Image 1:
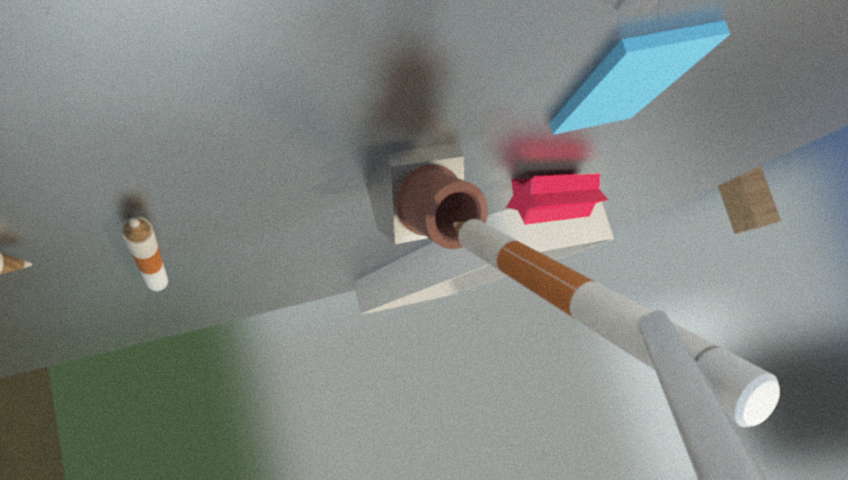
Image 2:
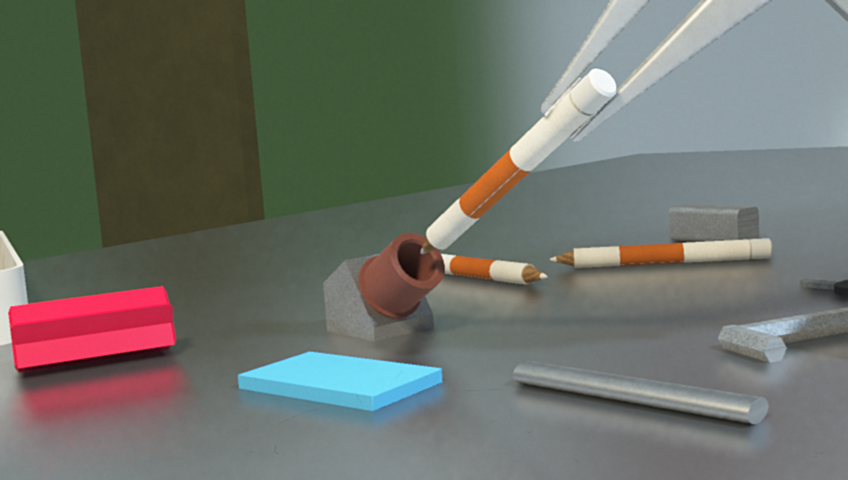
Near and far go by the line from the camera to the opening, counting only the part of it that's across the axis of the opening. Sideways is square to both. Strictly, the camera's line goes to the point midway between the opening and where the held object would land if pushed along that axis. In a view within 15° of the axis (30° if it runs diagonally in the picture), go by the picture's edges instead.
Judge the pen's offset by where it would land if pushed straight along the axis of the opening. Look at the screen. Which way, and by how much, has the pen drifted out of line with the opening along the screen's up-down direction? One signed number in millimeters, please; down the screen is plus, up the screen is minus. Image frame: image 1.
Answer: +3 mm
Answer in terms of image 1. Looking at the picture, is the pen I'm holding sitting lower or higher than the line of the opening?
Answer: lower
